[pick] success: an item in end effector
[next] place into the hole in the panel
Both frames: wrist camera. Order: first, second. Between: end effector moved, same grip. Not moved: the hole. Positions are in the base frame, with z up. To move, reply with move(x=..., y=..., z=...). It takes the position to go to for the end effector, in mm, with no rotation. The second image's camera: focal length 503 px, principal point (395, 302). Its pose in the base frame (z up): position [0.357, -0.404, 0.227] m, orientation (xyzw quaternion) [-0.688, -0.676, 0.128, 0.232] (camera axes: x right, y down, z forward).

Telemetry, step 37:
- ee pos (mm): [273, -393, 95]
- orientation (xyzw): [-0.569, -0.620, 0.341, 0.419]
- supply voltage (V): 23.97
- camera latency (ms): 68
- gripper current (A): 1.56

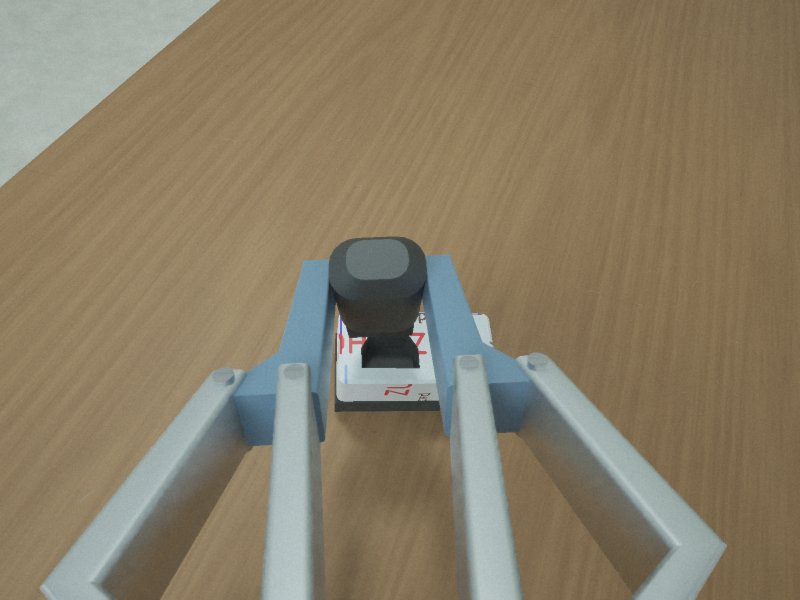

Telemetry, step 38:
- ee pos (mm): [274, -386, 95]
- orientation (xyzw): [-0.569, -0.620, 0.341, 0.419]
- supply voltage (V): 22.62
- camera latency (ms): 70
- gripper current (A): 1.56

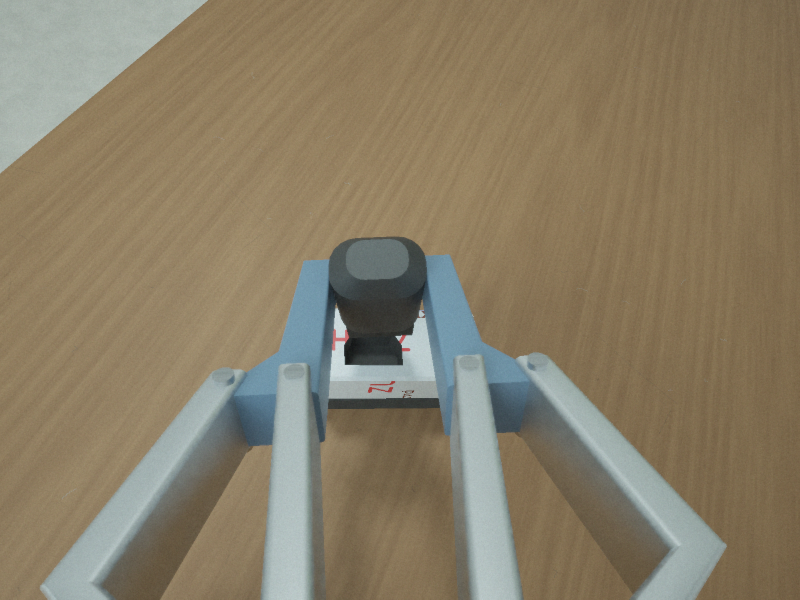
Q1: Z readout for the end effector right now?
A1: 95 mm
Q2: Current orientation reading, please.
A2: [-0.569, -0.620, 0.341, 0.419]
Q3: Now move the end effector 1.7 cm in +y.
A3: move(x=274, y=-369, z=95)
